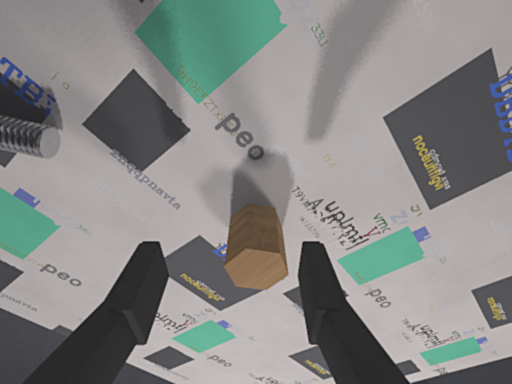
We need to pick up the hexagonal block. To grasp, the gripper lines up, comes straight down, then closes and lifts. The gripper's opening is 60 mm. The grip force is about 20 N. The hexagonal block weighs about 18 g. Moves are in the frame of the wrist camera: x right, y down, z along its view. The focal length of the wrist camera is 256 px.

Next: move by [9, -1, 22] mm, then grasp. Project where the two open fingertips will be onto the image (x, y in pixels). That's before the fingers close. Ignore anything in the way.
[197, 246] and [309, 246]

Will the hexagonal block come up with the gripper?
Yes.
